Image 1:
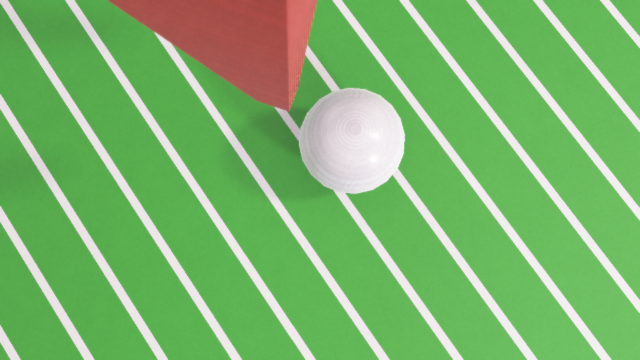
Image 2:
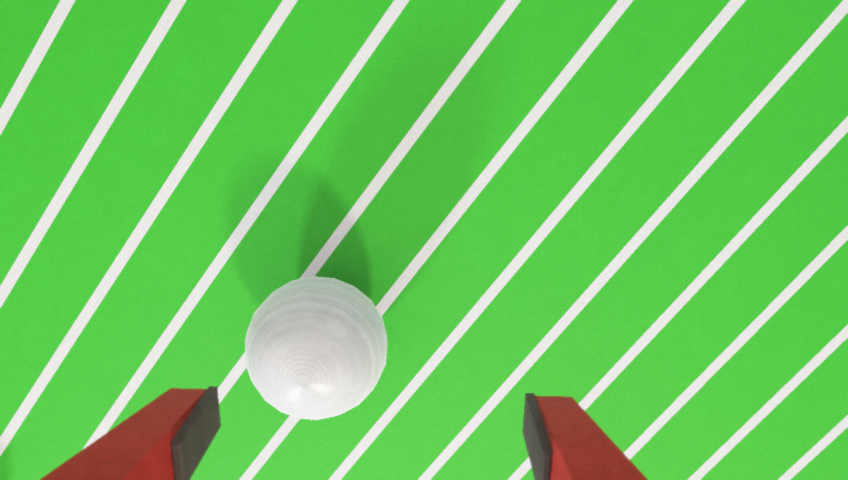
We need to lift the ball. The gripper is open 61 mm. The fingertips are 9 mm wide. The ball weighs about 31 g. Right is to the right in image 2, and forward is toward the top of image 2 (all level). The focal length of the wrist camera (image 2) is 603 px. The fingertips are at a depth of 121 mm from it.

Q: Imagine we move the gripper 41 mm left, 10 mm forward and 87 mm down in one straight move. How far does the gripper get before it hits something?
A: All the way

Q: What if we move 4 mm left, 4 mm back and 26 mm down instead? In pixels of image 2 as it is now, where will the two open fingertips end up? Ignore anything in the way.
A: [240, 365] and [490, 370]

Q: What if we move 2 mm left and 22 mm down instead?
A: [243, 354] and [501, 360]

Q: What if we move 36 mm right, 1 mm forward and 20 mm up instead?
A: [395, 463] and [759, 470]
